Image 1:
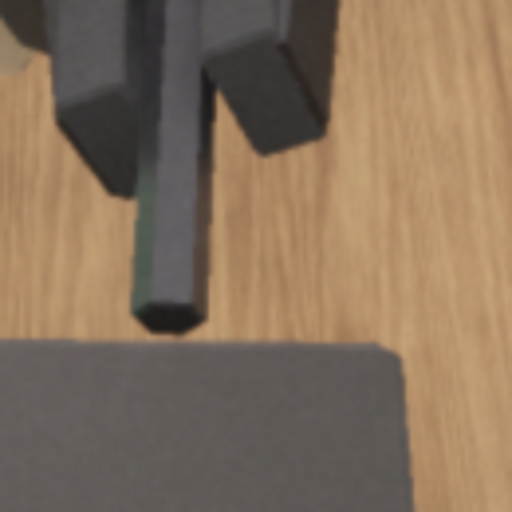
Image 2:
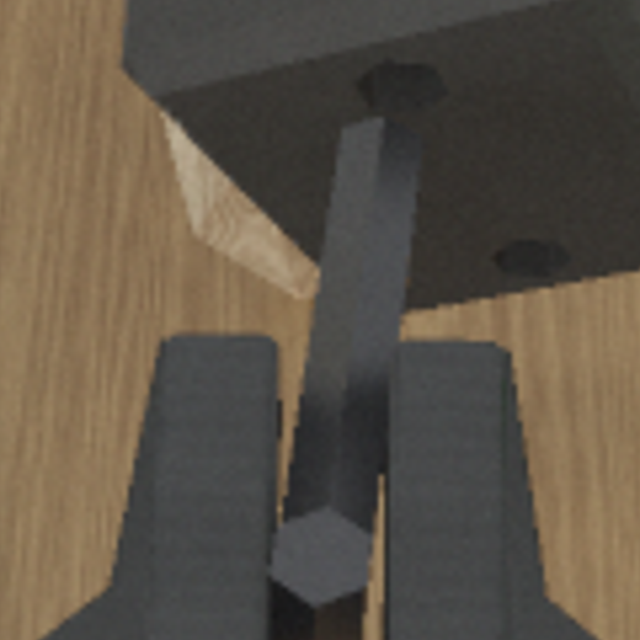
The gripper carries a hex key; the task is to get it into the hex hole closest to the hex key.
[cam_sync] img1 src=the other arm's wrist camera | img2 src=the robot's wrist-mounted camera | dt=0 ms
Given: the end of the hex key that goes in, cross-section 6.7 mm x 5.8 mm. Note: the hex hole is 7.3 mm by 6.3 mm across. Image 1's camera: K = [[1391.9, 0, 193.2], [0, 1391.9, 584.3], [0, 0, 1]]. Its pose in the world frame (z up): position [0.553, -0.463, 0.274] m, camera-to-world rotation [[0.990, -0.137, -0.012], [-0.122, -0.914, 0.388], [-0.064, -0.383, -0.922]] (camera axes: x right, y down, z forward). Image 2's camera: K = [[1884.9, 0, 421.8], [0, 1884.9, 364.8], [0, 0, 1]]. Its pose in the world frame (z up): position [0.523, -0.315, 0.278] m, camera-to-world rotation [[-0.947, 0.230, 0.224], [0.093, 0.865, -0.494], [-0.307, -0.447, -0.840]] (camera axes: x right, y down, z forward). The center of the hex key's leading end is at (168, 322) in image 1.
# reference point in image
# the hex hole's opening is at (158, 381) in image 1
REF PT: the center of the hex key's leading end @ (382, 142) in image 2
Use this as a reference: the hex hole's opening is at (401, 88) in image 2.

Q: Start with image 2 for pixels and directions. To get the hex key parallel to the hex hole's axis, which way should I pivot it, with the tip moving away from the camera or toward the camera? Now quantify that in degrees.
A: toward, 7 degrees
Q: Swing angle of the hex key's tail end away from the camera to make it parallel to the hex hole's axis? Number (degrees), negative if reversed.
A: 7
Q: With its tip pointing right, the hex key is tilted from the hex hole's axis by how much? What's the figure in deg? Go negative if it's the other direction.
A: 6
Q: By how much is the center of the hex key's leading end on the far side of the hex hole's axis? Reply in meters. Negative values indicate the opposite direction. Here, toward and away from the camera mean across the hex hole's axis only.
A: -0.0008
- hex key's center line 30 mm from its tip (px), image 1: (182, 24)
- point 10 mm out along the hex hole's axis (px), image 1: (159, 285)
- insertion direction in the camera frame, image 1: [0.00, 0.91, -0.43]
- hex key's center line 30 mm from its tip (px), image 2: (330, 512)
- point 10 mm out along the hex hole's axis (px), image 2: (400, 207)
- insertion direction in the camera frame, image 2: [0.00, -0.90, 0.43]
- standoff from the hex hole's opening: 0.0051 m
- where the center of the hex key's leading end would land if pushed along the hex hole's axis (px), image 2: (383, 81)
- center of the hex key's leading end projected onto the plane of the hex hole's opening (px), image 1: (168, 372)
